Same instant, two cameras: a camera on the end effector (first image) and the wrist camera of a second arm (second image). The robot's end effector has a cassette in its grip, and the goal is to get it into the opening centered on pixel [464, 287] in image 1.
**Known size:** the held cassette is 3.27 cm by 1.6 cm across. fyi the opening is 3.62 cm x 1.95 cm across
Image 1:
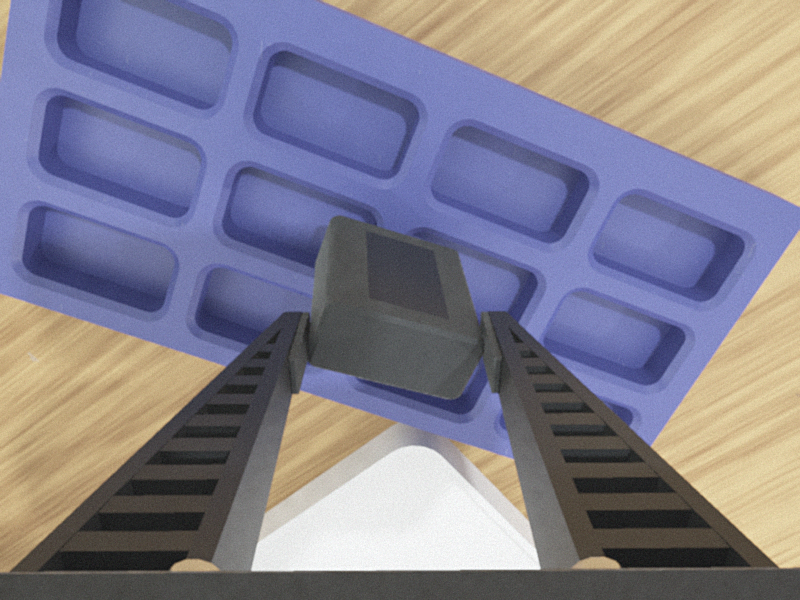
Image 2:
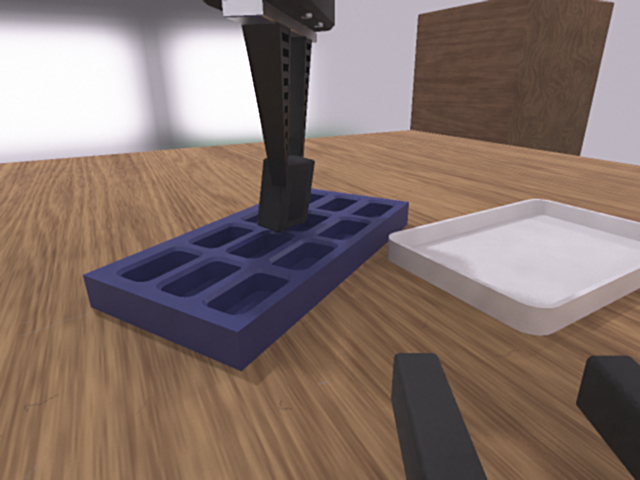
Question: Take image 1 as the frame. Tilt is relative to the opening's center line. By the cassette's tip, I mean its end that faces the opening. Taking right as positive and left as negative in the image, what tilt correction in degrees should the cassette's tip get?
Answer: 2°
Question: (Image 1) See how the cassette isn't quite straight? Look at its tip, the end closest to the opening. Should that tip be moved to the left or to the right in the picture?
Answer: Right
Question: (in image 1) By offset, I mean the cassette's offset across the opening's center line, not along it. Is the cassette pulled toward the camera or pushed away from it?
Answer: pulled
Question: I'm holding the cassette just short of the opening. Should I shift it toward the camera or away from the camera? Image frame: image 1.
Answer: I should shift it away from the camera.
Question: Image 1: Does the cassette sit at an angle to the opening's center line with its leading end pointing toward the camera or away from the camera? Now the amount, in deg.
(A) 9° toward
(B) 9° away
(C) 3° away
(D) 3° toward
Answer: A
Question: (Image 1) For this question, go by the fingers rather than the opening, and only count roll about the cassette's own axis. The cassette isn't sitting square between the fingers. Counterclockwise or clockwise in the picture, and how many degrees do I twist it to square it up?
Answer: Counterclockwise, 20°
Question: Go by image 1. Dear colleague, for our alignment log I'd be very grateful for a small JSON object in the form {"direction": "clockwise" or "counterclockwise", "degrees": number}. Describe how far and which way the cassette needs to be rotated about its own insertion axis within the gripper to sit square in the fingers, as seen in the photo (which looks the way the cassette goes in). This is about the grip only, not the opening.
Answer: {"direction": "counterclockwise", "degrees": 20}
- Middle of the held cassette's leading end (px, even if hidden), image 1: [387, 258]
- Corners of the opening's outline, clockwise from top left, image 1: [413, 229], [544, 278], [511, 341], [384, 296]
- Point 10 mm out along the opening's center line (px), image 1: [468, 304]
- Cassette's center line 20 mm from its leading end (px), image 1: [392, 304]
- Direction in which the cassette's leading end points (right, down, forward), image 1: [-0.07, -0.55, 0.84]
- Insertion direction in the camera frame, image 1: [-0.01, -0.42, 0.91]
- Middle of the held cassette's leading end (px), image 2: [282, 223]
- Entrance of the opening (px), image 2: [304, 220]
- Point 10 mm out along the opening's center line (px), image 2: [304, 205]
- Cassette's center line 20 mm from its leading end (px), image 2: [286, 190]
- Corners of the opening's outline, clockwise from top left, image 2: [275, 226], [306, 210], [331, 214], [302, 231]
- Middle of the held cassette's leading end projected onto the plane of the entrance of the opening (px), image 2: [283, 230]
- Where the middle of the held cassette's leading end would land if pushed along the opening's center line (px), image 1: [387, 253]
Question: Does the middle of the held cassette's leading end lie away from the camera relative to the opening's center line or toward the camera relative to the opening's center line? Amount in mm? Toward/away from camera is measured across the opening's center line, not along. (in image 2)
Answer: 17.0 mm toward
